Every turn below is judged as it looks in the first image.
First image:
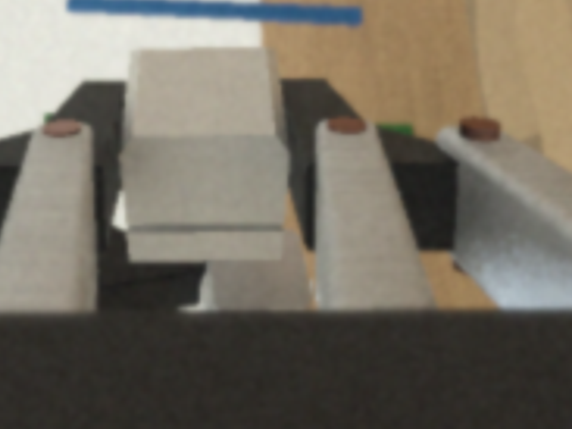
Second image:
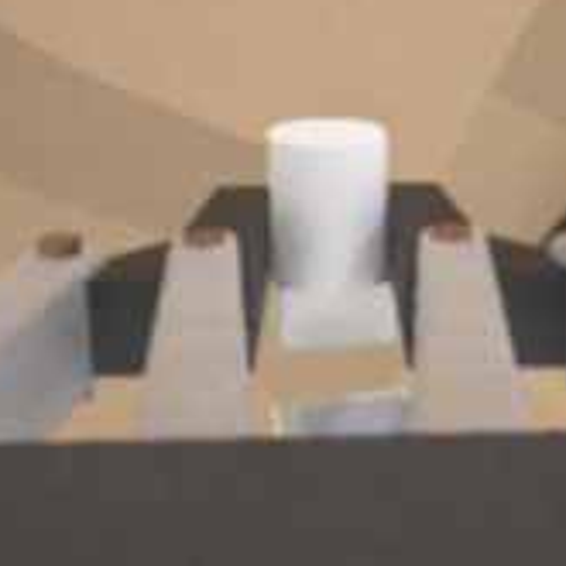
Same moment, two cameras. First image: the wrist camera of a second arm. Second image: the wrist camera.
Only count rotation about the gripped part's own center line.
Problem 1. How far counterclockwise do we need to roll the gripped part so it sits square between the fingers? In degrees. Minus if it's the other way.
8

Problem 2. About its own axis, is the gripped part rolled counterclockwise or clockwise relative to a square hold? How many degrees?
8° clockwise
